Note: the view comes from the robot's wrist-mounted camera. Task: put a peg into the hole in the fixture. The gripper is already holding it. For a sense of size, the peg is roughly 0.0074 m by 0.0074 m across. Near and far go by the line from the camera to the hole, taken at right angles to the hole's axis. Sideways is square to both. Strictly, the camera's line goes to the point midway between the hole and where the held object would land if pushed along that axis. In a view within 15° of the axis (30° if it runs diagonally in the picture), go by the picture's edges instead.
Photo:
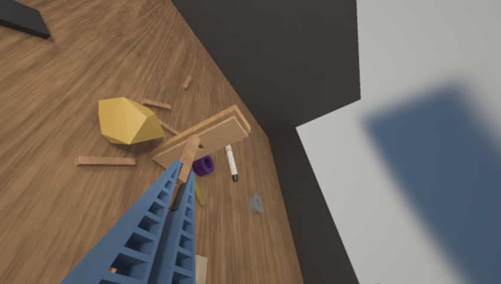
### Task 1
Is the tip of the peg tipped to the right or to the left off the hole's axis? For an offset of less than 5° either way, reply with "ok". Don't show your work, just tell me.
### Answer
ok
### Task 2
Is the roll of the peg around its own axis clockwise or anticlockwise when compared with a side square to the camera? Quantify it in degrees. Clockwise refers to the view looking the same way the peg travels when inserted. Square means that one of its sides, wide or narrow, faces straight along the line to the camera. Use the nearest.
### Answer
Hard to tell from this view: somewhere between 41° clockwise and 14° anticlockwise. A closer look or another angle would help.
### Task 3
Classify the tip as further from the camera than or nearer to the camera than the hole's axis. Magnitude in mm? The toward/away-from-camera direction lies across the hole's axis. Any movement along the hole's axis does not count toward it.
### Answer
nearer, 40 mm
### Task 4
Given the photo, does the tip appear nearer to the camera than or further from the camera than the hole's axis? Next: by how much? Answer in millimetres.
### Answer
nearer, 40 mm
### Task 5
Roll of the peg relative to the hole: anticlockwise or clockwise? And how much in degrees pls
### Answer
Unclear from this view: somewhere between 29° clockwise and 25° anticlockwise. I'd look again from closer, or from another side.
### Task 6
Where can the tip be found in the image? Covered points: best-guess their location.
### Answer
(195, 137)
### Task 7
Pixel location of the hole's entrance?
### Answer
(200, 147)
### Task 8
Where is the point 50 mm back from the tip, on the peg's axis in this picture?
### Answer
(179, 179)
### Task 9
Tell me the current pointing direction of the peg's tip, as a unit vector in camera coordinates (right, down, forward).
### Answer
[0.00, -0.65, 0.76]
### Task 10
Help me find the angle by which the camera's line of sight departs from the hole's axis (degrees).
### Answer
44°
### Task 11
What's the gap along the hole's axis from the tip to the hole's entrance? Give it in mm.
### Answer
30 mm
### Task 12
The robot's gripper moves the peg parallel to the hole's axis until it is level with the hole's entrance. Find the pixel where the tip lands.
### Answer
(200, 120)
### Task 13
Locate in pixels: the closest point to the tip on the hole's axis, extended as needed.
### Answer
(195, 165)
